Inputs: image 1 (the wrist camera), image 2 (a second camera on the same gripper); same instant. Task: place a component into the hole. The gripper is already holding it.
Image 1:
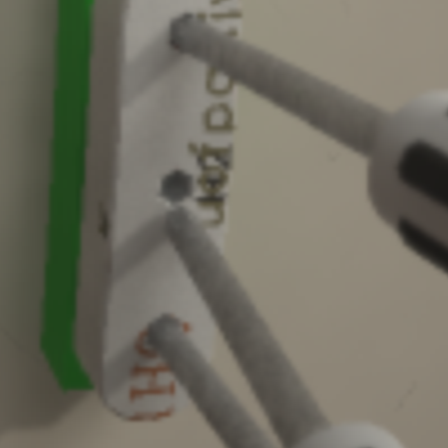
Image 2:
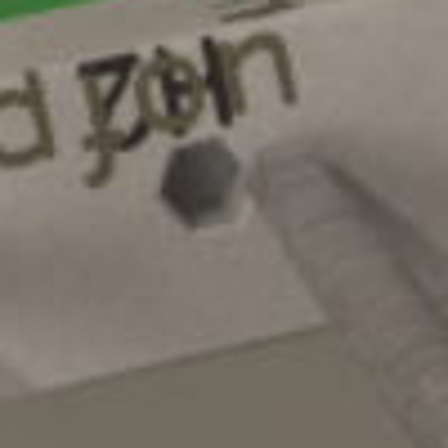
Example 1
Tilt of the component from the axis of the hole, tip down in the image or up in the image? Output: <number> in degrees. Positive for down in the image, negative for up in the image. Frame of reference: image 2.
-7

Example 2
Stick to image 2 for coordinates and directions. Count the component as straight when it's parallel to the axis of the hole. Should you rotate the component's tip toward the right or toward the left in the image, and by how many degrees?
Toward the right, 2°

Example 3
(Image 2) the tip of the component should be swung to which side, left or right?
right

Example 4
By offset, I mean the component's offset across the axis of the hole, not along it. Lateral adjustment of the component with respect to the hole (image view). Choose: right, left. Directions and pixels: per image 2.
Left

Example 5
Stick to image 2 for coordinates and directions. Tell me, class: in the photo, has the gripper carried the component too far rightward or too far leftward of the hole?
It has carried it too far rightward.

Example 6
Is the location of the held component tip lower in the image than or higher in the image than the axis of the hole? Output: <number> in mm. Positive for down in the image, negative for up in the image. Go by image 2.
-1

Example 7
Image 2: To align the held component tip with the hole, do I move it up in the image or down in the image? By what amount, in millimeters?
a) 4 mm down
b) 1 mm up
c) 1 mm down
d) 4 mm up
c
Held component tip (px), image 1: [179, 220]
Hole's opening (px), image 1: [176, 188]
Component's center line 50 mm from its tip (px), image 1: [251, 342]
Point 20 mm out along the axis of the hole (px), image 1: [216, 226]
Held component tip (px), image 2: [284, 176]
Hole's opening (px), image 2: [207, 187]
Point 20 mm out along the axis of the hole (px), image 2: [272, 265]
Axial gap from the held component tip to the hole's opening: 2 mm
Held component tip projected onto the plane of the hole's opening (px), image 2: [277, 168]
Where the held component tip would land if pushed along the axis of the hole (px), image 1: [175, 216]
